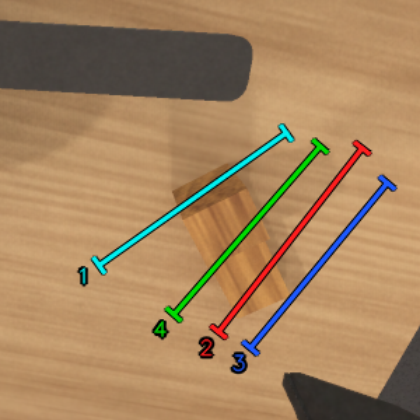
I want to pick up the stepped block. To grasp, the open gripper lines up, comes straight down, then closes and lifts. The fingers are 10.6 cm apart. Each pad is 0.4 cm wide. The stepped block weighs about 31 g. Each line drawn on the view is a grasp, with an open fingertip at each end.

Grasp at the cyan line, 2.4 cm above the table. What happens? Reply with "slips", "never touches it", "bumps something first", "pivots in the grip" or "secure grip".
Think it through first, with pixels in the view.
Open fingertips: (99, 265) and (286, 133)
Way in: clear.
The fingers overlap it by 1.5 cm from their tips.
Width at the pads: 2.9 cm
Once gripped, the pads press on it about 15° from head-on.
Weight: about 31 g
Center of mass: (227, 233), 2.9 cm horizontally from the middle of where it's gripped
The pads can hold that.
Answer: secure grip
